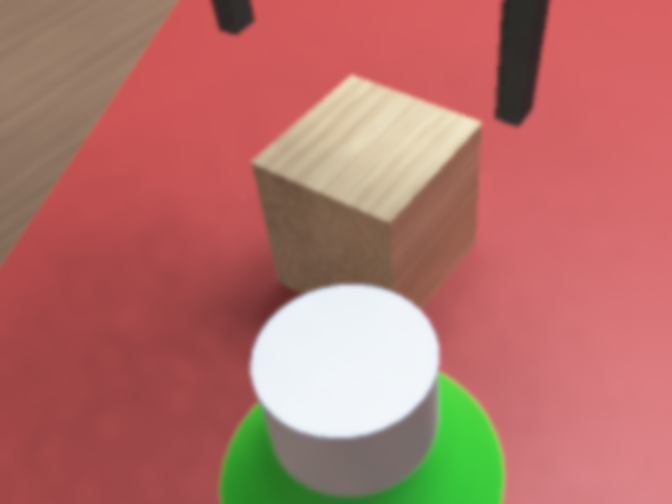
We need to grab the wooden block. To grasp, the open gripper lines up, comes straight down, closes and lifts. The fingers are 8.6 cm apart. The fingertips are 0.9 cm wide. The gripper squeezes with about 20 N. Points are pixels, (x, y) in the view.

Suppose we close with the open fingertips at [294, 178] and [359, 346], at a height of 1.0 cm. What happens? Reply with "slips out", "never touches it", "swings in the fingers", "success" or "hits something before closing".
slips out
